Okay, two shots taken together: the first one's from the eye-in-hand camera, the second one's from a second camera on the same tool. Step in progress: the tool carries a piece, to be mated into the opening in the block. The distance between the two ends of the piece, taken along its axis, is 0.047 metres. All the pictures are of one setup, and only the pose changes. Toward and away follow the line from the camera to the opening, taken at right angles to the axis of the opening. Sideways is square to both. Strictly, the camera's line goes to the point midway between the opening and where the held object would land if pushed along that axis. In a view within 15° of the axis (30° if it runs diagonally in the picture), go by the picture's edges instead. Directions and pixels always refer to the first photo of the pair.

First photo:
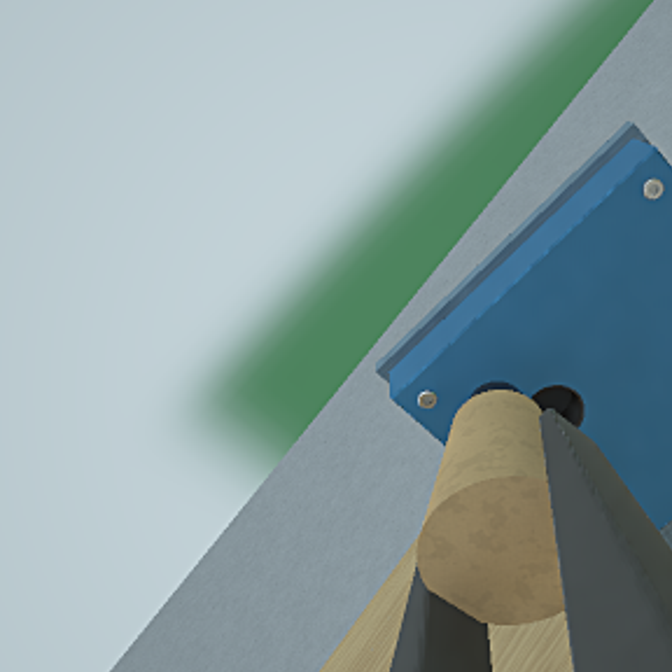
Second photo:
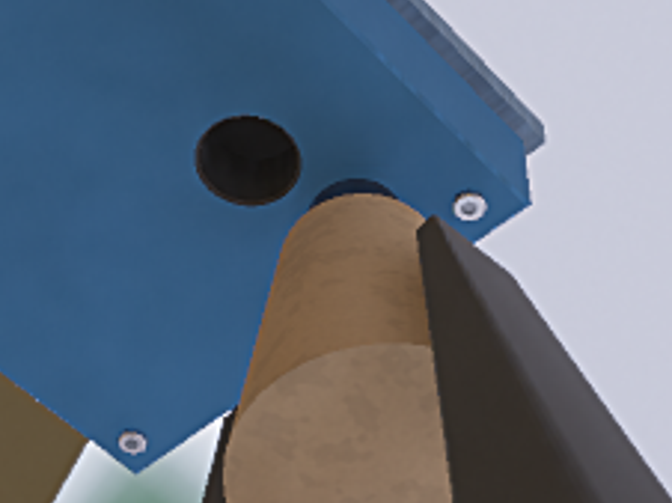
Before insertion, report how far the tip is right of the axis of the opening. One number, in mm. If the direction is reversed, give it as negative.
-11
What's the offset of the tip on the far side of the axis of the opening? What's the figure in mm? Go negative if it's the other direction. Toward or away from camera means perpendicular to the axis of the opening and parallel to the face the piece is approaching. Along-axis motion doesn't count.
-9
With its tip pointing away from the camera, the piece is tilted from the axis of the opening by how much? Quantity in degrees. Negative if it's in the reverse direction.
-3
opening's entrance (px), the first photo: (554, 413)
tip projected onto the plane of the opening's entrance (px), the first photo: (493, 396)
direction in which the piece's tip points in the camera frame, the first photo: [-0.03, -0.48, 0.88]

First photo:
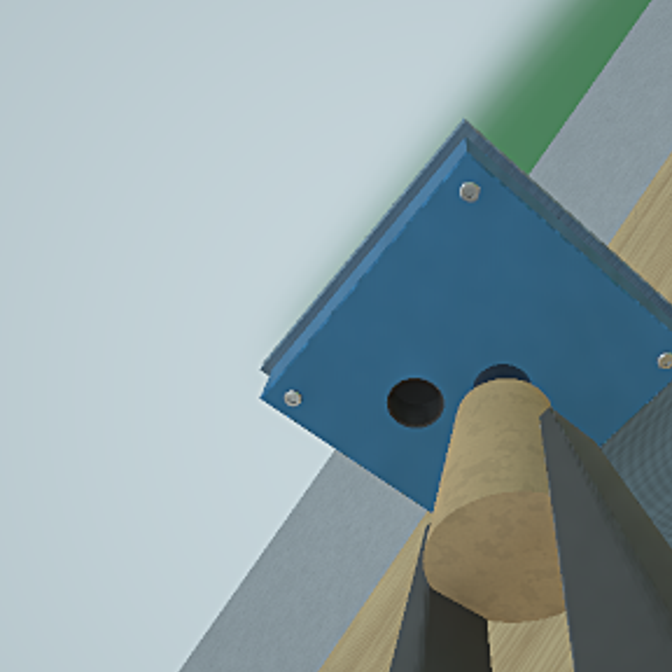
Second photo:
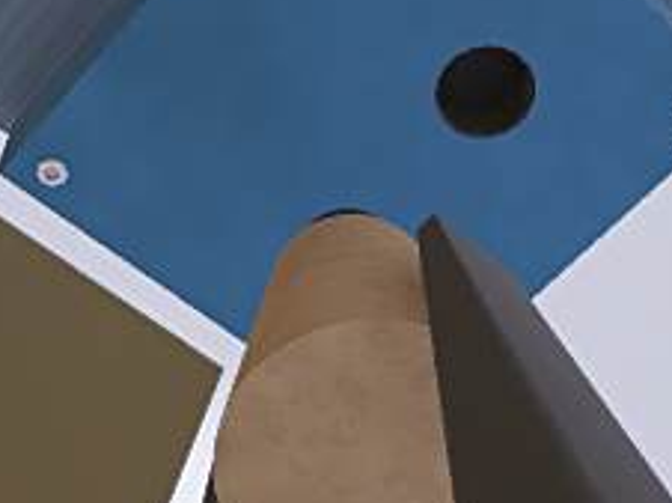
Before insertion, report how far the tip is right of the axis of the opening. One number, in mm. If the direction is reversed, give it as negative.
19
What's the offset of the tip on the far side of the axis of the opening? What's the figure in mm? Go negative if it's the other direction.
-13
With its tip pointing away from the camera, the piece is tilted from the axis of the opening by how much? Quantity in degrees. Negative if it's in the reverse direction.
-7
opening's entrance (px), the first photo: (415, 403)
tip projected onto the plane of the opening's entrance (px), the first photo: (497, 350)
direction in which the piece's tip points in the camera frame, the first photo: [-0.03, -0.58, 0.82]
